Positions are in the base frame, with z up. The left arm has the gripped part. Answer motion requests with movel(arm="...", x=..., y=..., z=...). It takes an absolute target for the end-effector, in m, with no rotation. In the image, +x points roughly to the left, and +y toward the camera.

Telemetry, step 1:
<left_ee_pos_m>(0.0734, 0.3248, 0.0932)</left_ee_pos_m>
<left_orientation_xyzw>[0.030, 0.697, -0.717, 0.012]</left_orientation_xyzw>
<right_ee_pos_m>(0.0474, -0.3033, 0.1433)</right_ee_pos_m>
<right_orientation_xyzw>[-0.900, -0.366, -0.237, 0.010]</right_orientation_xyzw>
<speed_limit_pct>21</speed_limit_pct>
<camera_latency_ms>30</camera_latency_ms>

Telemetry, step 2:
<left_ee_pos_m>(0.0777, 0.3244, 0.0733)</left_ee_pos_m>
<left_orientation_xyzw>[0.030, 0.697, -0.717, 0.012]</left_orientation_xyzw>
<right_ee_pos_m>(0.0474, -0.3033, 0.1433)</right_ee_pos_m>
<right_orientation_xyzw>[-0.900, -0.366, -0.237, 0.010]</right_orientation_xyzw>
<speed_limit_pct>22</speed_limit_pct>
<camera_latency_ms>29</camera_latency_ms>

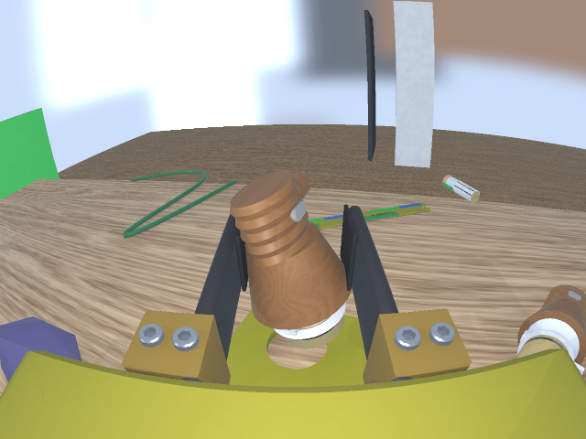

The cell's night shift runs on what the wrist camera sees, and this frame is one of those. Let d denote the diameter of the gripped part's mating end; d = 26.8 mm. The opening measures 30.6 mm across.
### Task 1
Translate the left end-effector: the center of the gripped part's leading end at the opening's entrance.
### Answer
movel(arm="left", x=0.0860, y=0.3140, z=0.0484)
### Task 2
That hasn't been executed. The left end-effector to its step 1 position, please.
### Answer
movel(arm="left", x=0.0734, y=0.3248, z=0.0932)
